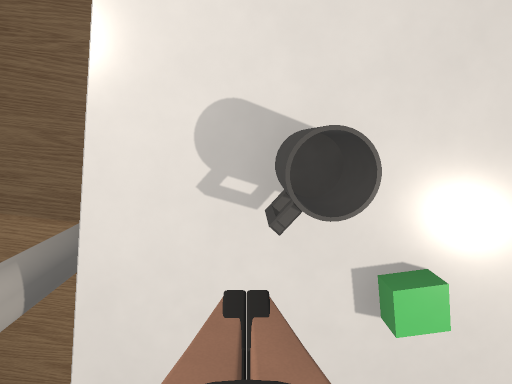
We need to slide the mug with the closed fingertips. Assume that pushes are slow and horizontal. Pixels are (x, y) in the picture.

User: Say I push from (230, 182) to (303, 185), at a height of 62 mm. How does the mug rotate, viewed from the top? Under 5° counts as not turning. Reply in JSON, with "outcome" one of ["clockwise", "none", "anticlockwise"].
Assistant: {"outcome": "anticlockwise"}
